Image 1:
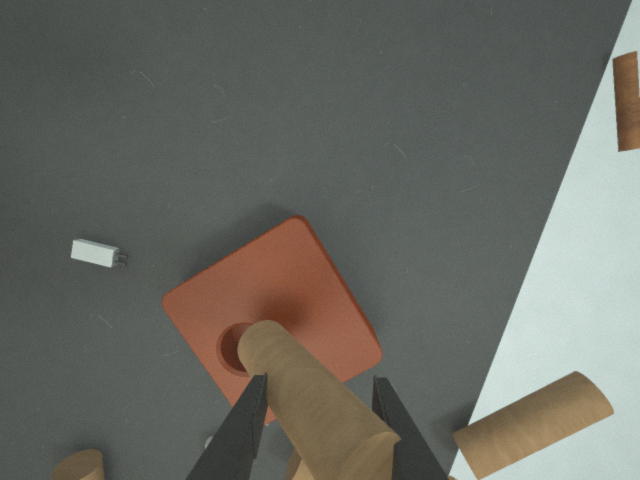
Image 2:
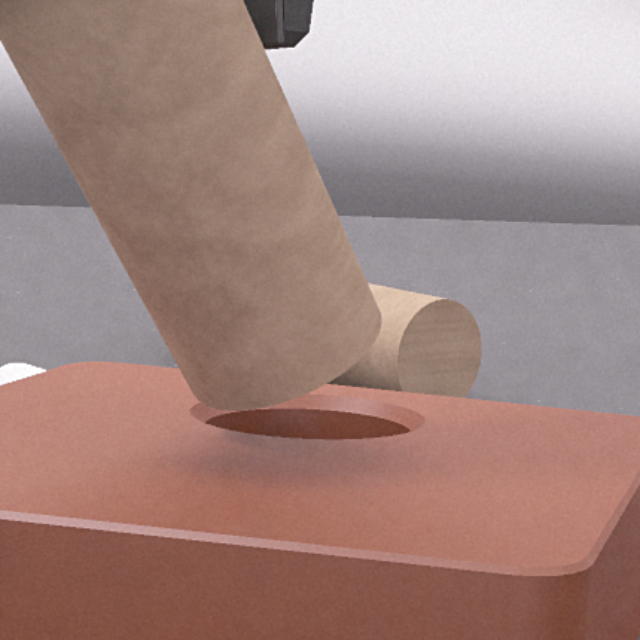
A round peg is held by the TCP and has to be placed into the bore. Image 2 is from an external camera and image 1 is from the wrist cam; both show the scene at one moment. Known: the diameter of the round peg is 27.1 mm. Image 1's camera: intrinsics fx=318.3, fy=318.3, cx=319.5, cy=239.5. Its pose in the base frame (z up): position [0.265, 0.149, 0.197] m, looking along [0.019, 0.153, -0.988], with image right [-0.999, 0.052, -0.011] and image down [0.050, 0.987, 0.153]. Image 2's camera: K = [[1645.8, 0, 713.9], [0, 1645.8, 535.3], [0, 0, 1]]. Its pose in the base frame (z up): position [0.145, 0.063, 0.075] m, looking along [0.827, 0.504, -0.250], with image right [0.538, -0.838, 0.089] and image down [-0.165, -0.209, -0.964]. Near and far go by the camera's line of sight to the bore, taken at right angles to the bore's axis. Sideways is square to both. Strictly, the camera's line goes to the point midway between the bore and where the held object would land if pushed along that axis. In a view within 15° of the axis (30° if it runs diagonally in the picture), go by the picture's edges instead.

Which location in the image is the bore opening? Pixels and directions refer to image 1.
(245, 350)

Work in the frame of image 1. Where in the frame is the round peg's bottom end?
(262, 344)

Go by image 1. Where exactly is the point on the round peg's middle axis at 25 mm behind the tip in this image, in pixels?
(282, 367)

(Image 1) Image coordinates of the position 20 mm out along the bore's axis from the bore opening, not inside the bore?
(235, 369)

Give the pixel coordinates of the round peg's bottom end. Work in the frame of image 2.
(286, 349)

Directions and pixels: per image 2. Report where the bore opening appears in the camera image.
(309, 415)

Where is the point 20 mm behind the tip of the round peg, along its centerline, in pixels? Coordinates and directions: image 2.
(223, 220)

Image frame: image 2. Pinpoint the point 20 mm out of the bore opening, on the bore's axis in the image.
(313, 277)

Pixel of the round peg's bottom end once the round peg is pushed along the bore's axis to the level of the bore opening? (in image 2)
(284, 436)

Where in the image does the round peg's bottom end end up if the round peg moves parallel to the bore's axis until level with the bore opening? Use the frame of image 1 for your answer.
(266, 334)

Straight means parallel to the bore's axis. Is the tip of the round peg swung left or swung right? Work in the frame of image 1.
It's swung left.

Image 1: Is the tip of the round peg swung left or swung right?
It's swung left.

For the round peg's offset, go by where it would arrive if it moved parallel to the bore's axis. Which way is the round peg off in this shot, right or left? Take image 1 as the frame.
It's off to the right.

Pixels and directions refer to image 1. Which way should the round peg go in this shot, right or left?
It should go left.

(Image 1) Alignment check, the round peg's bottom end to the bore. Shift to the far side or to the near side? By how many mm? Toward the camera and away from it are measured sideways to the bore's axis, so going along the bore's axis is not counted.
14 mm to the far side

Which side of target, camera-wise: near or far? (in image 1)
Near.

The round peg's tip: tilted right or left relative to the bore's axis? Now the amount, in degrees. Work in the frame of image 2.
24° right

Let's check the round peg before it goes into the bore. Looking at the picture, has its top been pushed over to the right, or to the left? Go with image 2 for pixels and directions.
Left

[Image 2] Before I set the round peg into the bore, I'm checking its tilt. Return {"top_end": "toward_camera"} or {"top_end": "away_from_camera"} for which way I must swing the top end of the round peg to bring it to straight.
{"top_end": "away_from_camera"}

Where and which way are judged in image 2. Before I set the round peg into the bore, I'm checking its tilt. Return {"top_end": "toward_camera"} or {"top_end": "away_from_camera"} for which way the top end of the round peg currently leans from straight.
{"top_end": "toward_camera"}
